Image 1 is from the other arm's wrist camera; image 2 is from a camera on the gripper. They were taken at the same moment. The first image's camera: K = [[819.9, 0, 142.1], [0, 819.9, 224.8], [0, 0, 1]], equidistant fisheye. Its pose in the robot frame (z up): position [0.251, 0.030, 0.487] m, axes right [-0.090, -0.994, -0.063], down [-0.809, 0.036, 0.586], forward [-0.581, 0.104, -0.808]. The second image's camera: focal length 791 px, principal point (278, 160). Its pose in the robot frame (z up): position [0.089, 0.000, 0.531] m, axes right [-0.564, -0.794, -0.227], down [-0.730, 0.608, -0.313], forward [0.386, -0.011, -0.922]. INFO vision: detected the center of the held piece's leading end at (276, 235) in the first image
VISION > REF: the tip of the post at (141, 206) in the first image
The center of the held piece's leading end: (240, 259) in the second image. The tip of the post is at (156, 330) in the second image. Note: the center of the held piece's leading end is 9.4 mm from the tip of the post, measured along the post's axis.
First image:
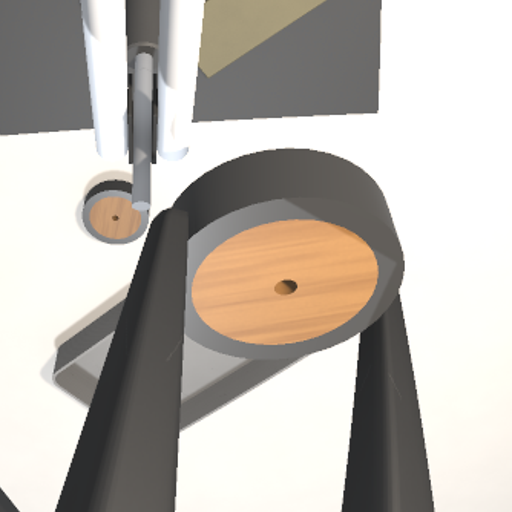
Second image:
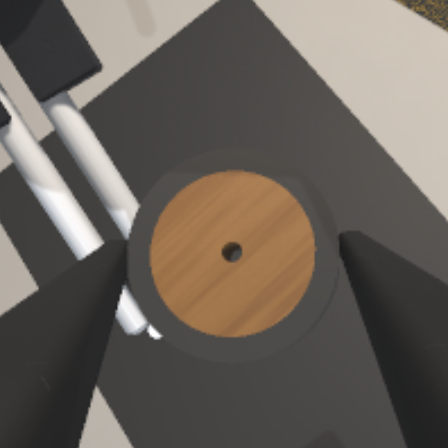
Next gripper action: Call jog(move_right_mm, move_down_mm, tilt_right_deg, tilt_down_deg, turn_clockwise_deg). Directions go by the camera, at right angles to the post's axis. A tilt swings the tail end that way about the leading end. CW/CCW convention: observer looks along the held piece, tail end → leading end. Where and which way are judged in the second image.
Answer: jog(-20.9, 19.4, 8, 17, 0)
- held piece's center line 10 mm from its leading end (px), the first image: (282, 271)
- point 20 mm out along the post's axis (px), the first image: (139, 292)
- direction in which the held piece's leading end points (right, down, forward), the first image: [-0.02, -0.70, 0.71]
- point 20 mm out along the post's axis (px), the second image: (148, 354)
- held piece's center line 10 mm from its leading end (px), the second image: (234, 254)
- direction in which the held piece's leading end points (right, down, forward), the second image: [0.08, 0.23, 0.97]
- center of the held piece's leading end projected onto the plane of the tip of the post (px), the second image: (239, 252)
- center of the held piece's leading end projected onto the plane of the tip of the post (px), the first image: (273, 195)
